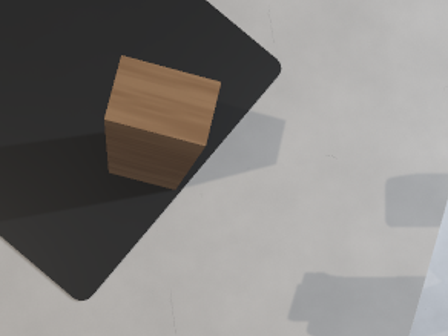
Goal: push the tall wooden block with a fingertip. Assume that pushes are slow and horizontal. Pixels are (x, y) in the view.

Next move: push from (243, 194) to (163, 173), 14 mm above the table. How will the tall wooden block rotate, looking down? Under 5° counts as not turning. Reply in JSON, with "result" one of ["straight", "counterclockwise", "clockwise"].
{"result": "clockwise"}

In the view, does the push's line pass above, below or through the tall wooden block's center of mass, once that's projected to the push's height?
Below it

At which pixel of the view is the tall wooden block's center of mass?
(153, 136)

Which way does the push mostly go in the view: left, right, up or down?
left
